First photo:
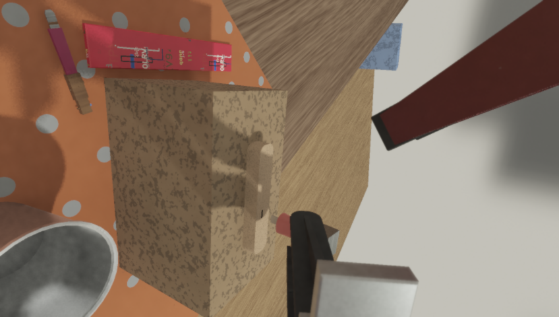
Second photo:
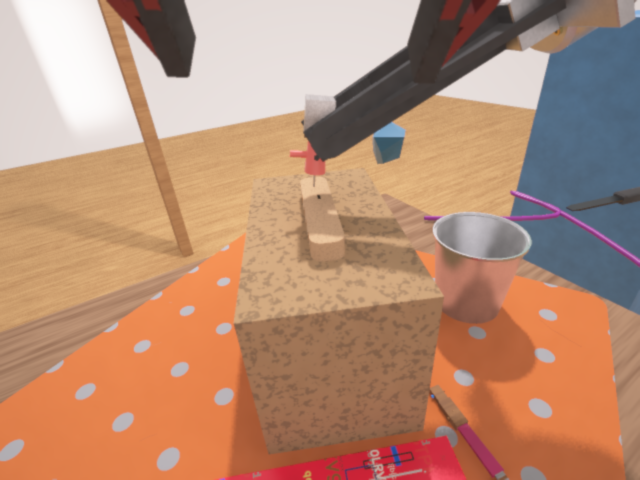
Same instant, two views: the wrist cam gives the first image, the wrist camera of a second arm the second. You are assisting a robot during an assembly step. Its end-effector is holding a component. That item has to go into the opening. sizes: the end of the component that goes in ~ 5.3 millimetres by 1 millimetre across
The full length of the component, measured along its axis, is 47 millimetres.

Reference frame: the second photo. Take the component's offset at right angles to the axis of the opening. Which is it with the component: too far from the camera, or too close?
Too far from the camera, 2.2 mm.
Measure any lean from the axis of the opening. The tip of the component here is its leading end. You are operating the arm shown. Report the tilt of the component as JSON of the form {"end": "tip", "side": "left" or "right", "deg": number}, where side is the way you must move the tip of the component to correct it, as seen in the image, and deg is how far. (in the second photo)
{"end": "tip", "side": "right", "deg": 8}
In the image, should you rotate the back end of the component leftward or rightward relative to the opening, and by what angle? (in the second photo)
Leftward, 8°
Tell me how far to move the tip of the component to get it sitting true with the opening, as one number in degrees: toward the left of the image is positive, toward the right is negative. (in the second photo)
-8°
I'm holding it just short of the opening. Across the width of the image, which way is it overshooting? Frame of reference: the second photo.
To the left.
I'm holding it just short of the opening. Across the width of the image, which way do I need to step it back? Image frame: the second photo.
To the right.
